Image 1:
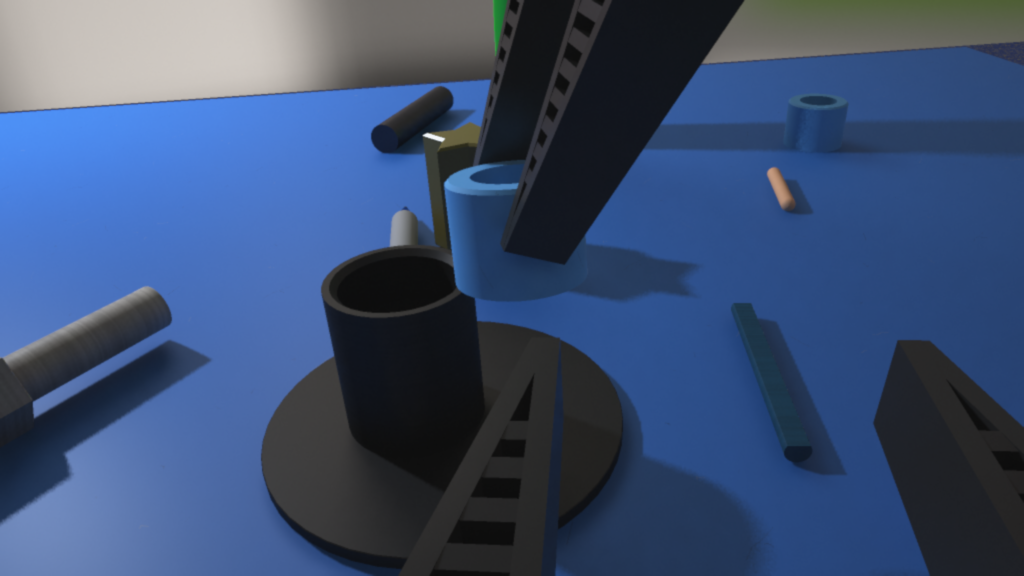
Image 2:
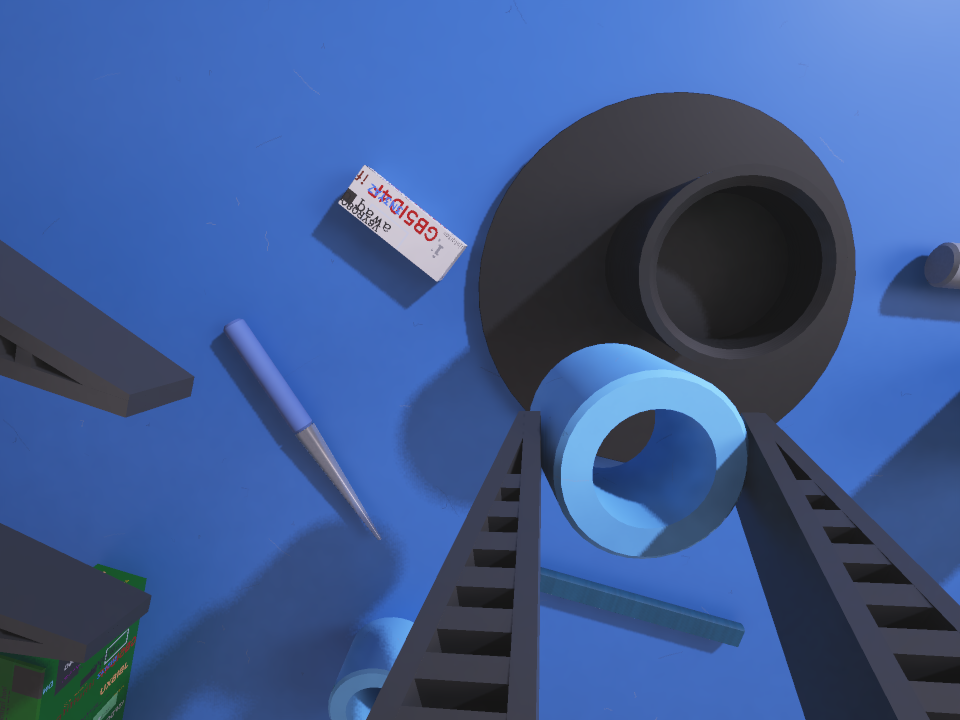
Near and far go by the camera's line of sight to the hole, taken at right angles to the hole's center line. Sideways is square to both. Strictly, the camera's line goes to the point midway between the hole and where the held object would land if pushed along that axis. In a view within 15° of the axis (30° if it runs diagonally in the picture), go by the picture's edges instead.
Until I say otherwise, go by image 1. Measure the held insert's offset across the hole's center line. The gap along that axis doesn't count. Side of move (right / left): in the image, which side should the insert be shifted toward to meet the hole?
Left
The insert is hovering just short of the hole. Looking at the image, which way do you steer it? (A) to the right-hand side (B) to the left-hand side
B
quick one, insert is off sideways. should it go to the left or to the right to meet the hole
to the left
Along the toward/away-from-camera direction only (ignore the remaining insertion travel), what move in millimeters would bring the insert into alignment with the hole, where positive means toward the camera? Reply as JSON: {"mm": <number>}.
{"mm": -27.7}
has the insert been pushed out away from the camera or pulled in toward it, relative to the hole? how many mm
pulled in toward the camera, 27.7 mm
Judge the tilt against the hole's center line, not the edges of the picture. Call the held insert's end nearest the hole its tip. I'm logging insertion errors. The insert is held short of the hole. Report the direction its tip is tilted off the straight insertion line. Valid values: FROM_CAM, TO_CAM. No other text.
TO_CAM
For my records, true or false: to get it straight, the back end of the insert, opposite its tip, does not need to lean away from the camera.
True
